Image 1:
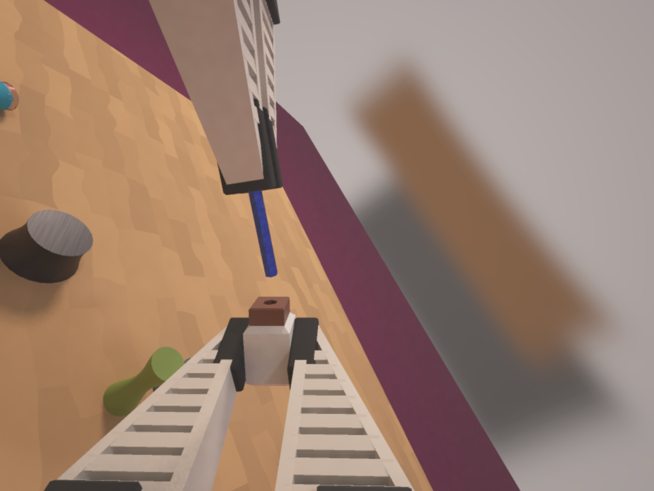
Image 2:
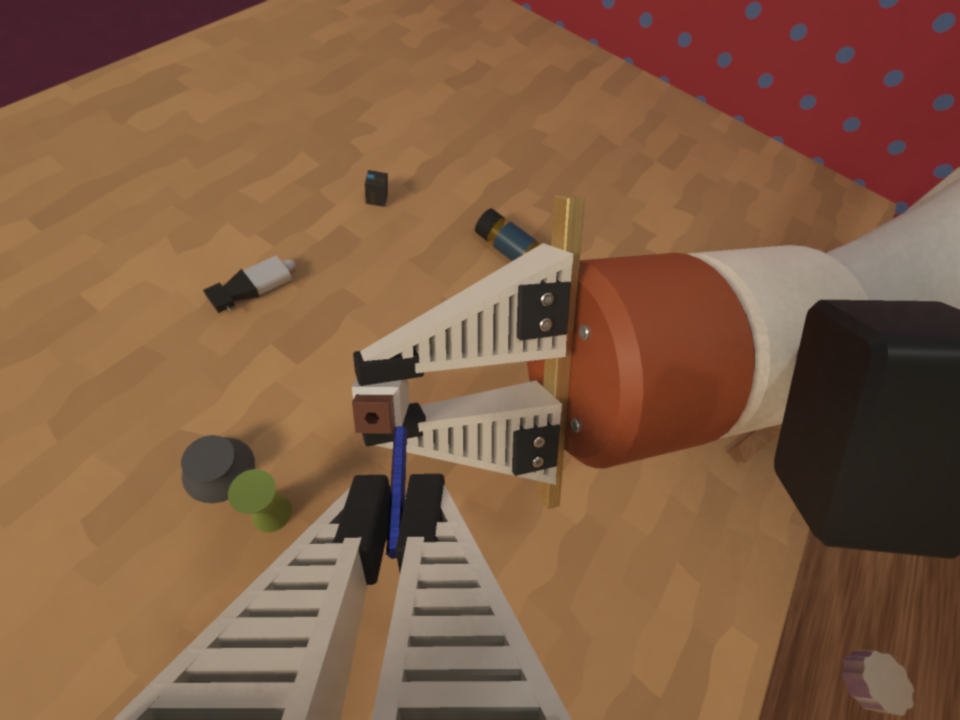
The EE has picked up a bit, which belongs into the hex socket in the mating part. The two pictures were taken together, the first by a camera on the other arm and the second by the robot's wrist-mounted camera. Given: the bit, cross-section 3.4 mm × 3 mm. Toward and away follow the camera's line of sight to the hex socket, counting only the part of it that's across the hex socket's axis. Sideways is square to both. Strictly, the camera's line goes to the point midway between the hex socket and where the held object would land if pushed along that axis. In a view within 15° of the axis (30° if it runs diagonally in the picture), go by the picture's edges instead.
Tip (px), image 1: x=271, y=275
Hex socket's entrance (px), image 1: x=270, y=302
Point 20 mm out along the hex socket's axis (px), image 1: x=266, y=235
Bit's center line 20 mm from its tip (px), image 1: x=256, y=200
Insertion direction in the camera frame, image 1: [0.01, 0.99, 0.17]
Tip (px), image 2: x=400, y=430
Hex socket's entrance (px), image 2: x=372, y=418
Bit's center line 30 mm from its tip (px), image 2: x=396, y=520
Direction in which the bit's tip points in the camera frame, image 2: [-0.11, -0.49, 0.86]
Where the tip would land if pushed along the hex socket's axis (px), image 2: x=407, y=409
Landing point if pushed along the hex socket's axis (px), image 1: x=273, y=315
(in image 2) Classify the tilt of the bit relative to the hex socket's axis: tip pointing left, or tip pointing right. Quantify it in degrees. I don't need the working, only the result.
Left, 9°
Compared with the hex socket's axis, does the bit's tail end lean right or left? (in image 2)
Right
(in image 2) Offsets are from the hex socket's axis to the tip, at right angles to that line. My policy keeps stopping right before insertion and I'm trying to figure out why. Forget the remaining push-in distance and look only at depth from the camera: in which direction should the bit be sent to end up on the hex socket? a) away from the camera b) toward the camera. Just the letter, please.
a
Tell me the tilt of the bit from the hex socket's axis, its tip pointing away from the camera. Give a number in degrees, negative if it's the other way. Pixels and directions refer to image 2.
-4
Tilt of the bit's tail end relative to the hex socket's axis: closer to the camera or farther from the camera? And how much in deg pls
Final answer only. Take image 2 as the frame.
Farther, 4°
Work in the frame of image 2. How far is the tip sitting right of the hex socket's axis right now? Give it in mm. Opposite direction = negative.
+8.2
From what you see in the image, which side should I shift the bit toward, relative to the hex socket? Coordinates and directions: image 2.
The left
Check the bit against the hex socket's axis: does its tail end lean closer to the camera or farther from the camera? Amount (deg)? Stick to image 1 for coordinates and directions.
Closer, 6°
